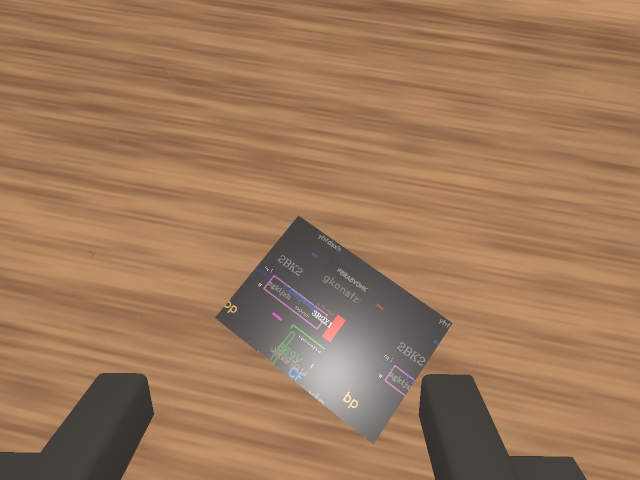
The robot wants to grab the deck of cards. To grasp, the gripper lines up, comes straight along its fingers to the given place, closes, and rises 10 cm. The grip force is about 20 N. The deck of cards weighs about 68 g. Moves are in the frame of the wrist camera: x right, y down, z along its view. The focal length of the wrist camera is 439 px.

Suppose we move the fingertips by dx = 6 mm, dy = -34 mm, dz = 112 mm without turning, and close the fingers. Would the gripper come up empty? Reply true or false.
true

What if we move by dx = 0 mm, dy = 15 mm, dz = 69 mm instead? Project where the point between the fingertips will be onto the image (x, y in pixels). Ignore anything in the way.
(299, 371)

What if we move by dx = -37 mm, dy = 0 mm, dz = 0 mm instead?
(114, 395)
